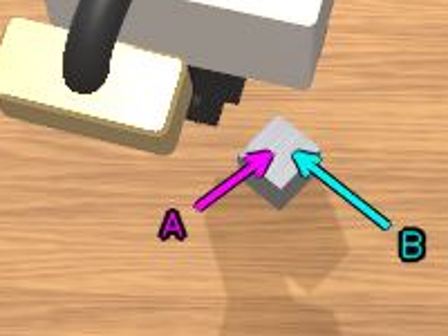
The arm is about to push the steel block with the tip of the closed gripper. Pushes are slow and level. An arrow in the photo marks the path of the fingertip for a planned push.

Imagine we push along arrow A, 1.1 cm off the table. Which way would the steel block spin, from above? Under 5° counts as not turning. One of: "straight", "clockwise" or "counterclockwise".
clockwise

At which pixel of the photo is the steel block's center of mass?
[279, 163]

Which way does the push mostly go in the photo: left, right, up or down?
right

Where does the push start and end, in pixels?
From [198, 206] to [268, 155]
